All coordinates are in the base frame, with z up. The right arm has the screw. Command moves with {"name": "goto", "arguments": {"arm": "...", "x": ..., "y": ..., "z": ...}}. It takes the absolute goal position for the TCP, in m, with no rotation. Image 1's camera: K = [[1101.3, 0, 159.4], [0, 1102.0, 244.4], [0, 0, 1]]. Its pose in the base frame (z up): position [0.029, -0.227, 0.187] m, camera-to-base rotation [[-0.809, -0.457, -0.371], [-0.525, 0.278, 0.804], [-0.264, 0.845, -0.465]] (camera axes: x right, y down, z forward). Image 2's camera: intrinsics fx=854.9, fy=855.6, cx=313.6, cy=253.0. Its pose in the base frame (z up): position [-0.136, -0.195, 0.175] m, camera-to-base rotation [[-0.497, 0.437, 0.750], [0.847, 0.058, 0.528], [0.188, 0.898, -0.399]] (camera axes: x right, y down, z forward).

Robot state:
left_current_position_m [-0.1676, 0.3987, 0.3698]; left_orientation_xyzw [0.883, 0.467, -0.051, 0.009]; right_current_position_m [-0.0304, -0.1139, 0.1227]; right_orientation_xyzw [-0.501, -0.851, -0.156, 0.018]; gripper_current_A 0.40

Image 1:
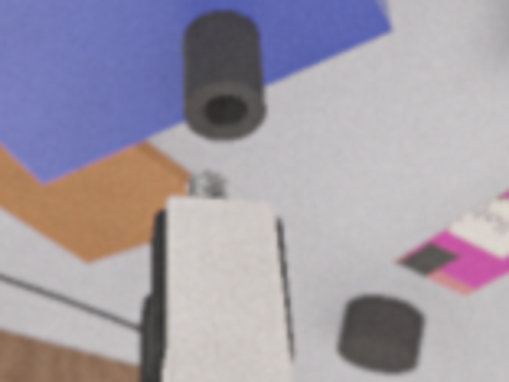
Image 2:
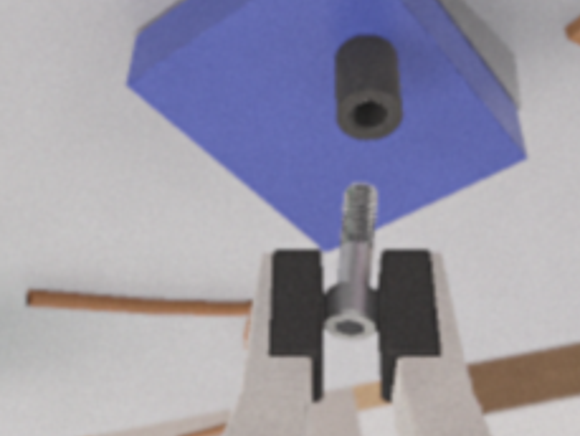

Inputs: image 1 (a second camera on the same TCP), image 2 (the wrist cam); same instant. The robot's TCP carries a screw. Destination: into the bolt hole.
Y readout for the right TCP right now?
-0.1139 m
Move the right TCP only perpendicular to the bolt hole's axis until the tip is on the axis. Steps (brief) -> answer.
Now at [-0.0304, -0.1139, 0.1227]
Move by [-0.0038, 0.0002, -0.0005]
x: -0.0304 - 0.0038 = -0.0342
y: -0.1139 + 0.0002 = -0.1137
z: 0.1227 - 0.0005 = 0.1222
=> {"name": "goto", "arguments": {"arm": "right", "x": -0.0342, "y": -0.1137, "z": 0.1222}}
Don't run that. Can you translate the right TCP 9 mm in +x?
{"name": "goto", "arguments": {"arm": "right", "x": -0.0214, "y": -0.1139, "z": 0.1227}}
